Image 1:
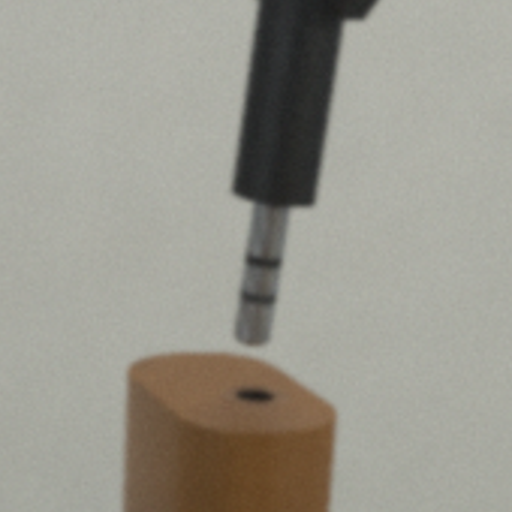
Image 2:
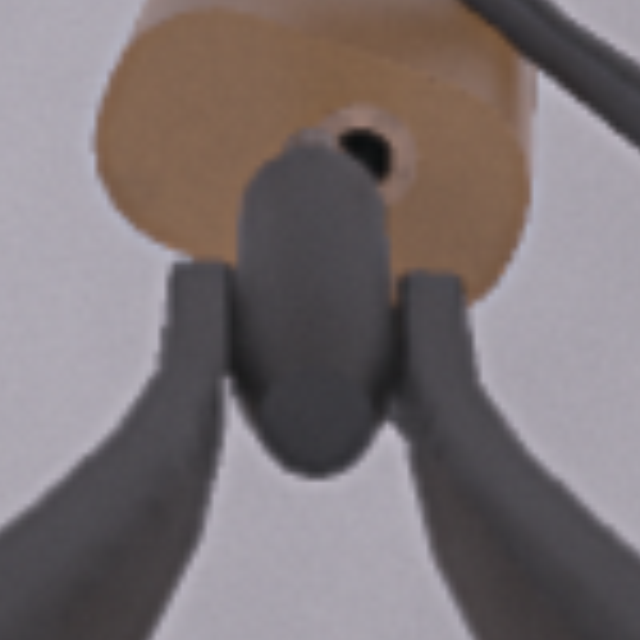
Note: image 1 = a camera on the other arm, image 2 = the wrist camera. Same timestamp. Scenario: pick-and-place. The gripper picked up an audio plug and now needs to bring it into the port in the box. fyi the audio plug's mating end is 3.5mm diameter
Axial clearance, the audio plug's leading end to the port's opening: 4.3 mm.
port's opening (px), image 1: [255, 396]
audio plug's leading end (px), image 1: [251, 342]
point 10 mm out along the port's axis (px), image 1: [261, 291]
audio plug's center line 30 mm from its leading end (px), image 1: [300, 21]
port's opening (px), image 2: [361, 159]
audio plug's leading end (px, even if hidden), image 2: [311, 155]
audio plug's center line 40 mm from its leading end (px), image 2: [314, 364]
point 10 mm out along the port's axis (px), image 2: [350, 211]
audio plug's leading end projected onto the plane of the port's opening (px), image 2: [316, 133]
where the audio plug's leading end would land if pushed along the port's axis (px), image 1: [248, 386]

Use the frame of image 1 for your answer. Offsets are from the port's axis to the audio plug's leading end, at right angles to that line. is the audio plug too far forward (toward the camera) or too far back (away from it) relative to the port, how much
too far back, 2.9 mm

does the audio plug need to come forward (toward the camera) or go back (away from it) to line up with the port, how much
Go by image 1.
forward, 2.9 mm

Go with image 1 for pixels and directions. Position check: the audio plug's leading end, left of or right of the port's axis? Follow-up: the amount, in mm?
left, 0.7 mm

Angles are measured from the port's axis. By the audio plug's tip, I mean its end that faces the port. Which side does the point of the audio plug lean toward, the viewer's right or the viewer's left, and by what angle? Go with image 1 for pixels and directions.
The viewer's left, 5.1°

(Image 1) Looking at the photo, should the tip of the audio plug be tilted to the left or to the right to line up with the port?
To the right.
